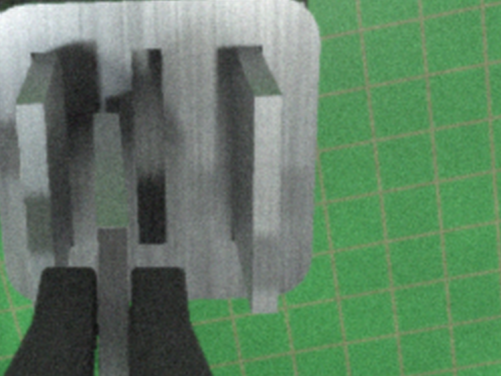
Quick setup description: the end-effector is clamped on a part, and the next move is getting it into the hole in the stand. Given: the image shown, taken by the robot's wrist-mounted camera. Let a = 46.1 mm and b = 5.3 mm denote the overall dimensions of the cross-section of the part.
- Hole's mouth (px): (149, 150)
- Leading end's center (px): (107, 210)
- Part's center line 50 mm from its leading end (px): (113, 334)
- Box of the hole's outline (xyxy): [131, 48, 167, 244]
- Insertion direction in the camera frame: [0.00, -0.36, 0.93]
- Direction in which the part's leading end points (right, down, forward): [-0.05, -0.36, 0.93]
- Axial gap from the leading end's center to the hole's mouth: 7.9 mm
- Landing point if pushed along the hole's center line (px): (108, 195)
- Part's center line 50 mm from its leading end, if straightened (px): (98, 335)
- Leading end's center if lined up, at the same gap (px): (150, 163)

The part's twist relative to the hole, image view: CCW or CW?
CW

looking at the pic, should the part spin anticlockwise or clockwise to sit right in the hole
anticlockwise

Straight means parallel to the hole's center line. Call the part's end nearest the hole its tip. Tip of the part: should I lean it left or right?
Right.

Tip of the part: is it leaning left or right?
Left.

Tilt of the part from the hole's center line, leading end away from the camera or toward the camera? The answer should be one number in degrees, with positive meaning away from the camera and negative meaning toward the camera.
0

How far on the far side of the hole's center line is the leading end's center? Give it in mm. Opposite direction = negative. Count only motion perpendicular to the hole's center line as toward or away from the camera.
+11.4
